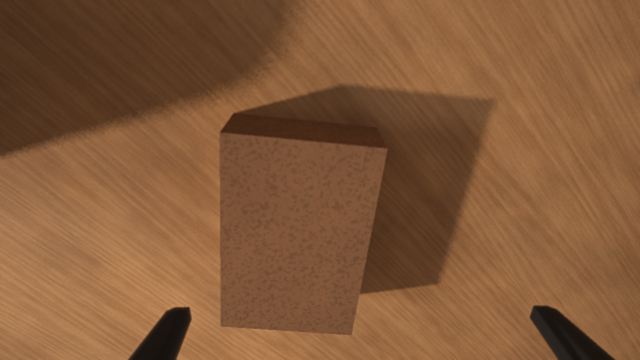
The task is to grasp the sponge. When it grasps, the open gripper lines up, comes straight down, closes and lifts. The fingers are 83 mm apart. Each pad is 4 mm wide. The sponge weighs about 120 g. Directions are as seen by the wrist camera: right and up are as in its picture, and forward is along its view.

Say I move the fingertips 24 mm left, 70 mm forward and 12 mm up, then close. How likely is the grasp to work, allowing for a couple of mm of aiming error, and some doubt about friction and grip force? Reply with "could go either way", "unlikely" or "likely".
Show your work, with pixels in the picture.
Open fingertips: (190, 227) and (384, 227)
Their height above the table: 16 mm
Way in: clear.
The fingers overlap it by 10 mm from their tips.
Width at the pads: 60 mm
Once gripped, the pads press on it about 5° from head-on.
Weight: about 120 g
Center of mass: (295, 230), 3 mm horizontally from the middle of where it's gripped
The pads can hold that.
Answer: likely

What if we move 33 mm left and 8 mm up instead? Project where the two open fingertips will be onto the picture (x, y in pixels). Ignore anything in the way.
(54, 280) and (395, 279)

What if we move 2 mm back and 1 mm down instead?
(188, 318) and (534, 317)

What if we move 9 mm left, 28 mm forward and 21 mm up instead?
(192, 214) and (453, 214)
